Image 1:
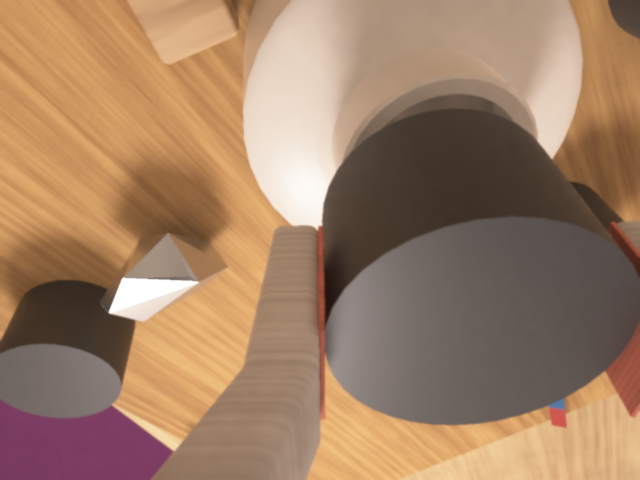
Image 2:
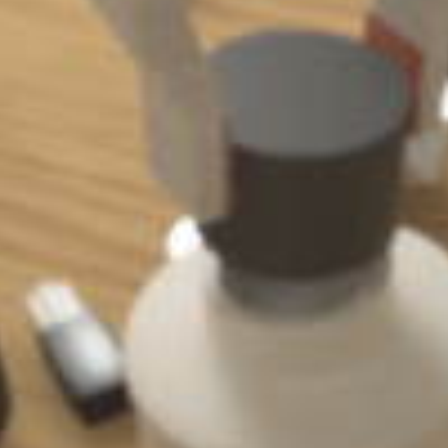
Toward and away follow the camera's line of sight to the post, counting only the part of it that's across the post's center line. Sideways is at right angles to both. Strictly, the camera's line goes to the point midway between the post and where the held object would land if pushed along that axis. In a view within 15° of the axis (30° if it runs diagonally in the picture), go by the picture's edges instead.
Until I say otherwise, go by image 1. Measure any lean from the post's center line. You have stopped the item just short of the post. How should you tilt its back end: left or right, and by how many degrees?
Right, 4.8°
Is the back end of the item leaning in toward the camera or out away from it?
toward
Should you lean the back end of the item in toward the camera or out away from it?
away
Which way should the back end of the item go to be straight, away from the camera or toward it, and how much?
Away from the camera, 4.0 degrees.
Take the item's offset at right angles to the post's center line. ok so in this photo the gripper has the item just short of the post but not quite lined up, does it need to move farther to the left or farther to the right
farther to the right
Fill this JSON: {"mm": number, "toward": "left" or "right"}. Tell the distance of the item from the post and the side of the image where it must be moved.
{"mm": 5, "toward": "right"}
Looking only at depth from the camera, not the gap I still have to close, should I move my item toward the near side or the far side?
Toward the near side.
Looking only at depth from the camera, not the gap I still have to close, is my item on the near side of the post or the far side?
It's on the far side.
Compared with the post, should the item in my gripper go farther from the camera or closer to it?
It should go closer to the camera.
